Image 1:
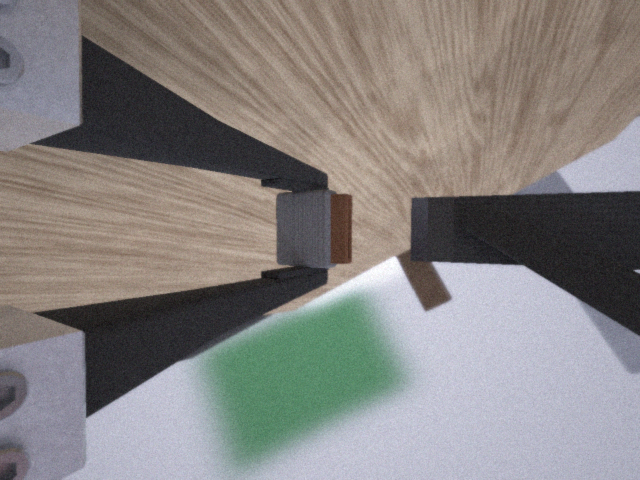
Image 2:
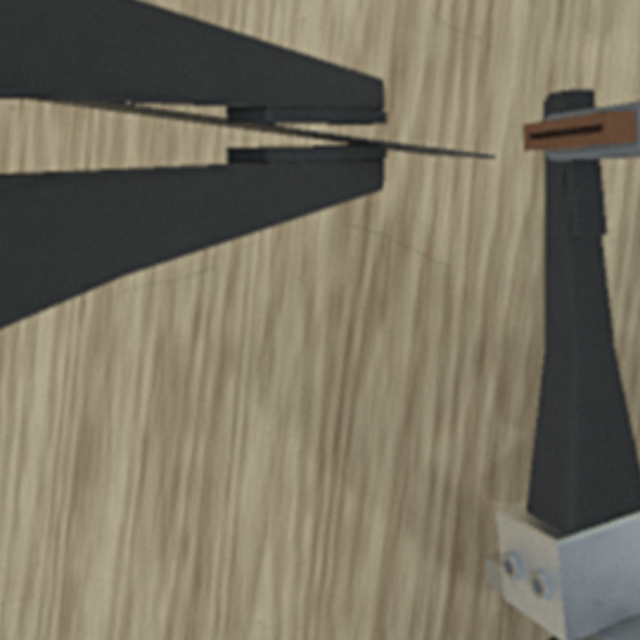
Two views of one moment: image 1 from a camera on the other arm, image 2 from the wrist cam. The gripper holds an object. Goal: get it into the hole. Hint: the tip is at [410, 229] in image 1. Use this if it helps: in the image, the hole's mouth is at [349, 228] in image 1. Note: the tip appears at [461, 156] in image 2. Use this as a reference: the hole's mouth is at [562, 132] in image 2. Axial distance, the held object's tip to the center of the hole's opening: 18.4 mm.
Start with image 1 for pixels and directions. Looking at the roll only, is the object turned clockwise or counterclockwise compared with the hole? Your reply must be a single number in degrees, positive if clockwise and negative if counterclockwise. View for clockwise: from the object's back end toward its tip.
+5
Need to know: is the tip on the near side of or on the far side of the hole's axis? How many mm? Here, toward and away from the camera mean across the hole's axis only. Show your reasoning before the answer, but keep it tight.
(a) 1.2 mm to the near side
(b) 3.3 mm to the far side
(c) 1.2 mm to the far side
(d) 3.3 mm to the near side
Image 1: tip at [410, 229], hole at [349, 228]
Image 2: tip at [461, 156], hole at [562, 132]
Let g be the gap along the axis, d the offset away from image 1's camera, and s the offset downward in image 1
s ≈ 0.1 mm
In image 1 it looks 15.4 mm out along the axis: 0.91 g + 0.41 d = 15.4
In image 2 it looks 3.3 mm across the axis (down is positive): -1.0 d - 0.08 s = 3.3
Solving: g = 18.4 mm, d = -3.3 mm
So: d
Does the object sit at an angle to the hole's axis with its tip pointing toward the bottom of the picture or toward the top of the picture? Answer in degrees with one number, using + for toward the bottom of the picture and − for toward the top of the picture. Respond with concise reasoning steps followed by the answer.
Tip at [410, 229]
30 mm back along its center line: [553, 229]
If it were straight, that would be at [556, 229]
The difference has a component of 0.4 px toward the bottom of the picture
At about 4.71 px/mm, that's 0.4 / 4.71 = 0.1 mm
Its back end leans asin(0.1 / 30) = 0° that way
So: 0
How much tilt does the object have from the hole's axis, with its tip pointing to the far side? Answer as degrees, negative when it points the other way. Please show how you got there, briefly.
If it were straight, the object would be seen about 76° from end-on
It's seen about 83° from end-on
Its back end leans 83 - 76 = 7° to the far side, so its tip points to the near side
So: -7
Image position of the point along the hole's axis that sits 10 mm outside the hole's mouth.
[383, 229]
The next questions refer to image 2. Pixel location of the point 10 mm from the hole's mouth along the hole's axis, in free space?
[508, 132]
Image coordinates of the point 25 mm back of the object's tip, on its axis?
[299, 133]
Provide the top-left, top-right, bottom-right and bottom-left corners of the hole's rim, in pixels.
[527, 133], [601, 123], [601, 131], [527, 140]
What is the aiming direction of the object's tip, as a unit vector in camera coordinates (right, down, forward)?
[0.90, 0.12, 0.42]
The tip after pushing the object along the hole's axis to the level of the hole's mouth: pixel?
[563, 154]
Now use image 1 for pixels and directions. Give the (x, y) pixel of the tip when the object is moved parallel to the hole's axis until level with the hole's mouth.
[344, 229]
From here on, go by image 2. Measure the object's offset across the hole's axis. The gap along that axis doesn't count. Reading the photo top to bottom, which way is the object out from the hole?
Toward the bottom
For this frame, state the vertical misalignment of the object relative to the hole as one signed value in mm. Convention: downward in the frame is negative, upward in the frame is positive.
-3.3 mm
